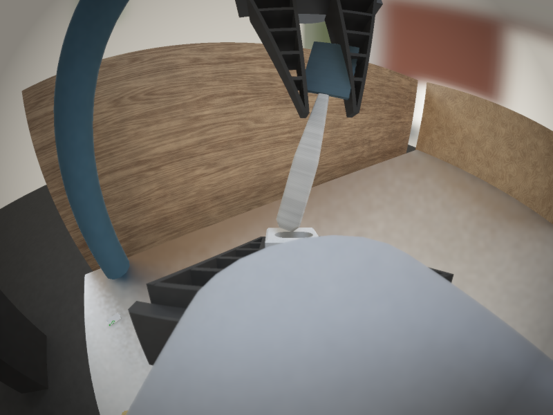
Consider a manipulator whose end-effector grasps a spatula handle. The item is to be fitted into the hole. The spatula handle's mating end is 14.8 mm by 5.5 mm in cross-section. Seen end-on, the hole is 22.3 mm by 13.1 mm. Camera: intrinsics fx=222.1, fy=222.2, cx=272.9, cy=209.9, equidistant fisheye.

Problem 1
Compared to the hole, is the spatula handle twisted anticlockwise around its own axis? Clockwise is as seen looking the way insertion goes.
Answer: No

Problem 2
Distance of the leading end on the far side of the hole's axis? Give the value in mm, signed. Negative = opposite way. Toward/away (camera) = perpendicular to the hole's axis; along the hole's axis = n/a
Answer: 2.8

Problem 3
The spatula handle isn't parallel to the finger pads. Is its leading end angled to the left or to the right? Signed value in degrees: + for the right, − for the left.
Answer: -20

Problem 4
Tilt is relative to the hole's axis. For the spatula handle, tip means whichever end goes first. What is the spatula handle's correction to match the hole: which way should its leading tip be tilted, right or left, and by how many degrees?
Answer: Right, 16 degrees

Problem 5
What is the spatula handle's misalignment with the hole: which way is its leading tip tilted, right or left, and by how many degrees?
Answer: Left, 16 degrees

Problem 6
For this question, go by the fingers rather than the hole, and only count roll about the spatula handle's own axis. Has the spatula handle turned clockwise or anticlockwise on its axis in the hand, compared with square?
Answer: Clockwise
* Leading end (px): (285, 229)
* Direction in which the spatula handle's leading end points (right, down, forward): [-0.27, 0.95, 0.16]
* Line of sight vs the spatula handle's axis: 77°
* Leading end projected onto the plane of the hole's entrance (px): (285, 233)
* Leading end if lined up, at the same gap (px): (293, 230)
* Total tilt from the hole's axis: 16°
